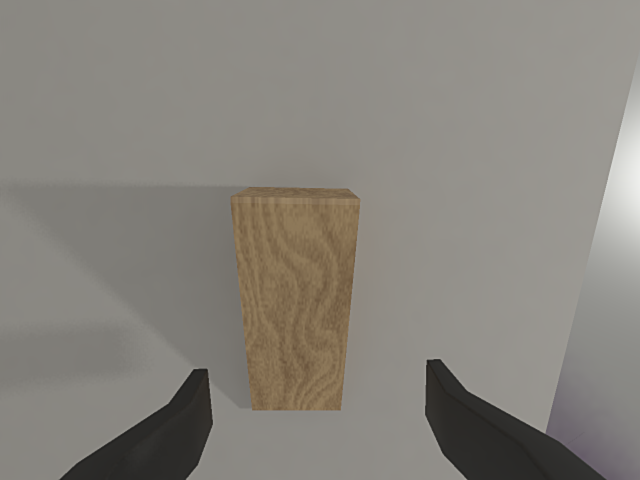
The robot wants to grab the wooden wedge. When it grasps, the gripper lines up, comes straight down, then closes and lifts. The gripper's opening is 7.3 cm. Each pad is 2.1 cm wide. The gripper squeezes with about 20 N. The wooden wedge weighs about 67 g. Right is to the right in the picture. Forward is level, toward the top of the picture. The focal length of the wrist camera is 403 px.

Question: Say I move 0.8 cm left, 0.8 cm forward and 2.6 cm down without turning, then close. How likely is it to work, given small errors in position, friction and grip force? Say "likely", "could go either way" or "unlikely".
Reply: unlikely
